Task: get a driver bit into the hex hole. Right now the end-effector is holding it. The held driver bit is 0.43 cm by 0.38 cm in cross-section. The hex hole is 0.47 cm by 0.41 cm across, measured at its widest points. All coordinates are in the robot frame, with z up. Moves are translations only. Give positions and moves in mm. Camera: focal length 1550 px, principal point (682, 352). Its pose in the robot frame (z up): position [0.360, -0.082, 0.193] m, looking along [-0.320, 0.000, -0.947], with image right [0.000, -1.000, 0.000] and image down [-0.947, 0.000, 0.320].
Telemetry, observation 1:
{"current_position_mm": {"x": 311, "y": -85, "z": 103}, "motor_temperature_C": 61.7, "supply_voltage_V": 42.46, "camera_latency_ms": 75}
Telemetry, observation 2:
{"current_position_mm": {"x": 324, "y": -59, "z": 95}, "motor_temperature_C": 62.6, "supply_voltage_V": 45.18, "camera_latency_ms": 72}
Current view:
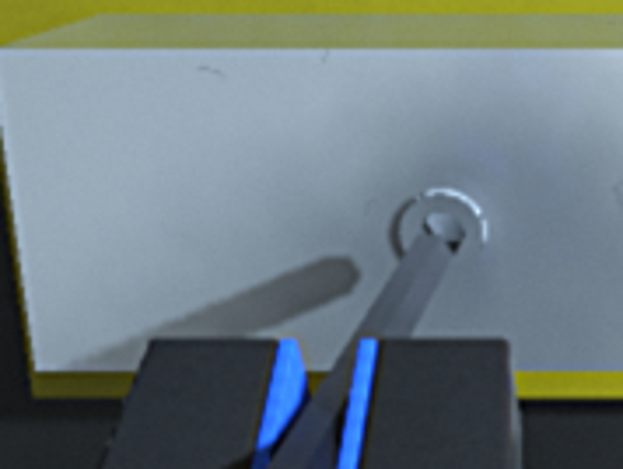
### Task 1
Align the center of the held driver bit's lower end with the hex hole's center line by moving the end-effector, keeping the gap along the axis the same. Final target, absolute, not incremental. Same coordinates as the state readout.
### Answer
{"x": 324, "y": -59, "z": 95}
